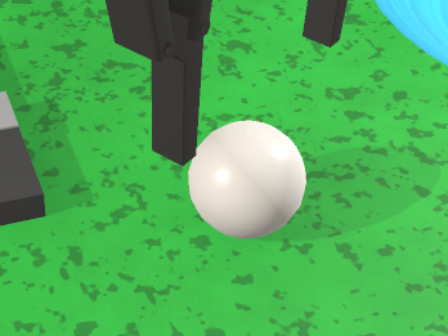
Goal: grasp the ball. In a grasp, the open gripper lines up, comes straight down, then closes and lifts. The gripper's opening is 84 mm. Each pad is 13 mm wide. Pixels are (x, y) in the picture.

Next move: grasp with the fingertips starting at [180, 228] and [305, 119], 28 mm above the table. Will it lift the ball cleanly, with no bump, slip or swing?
Yes.
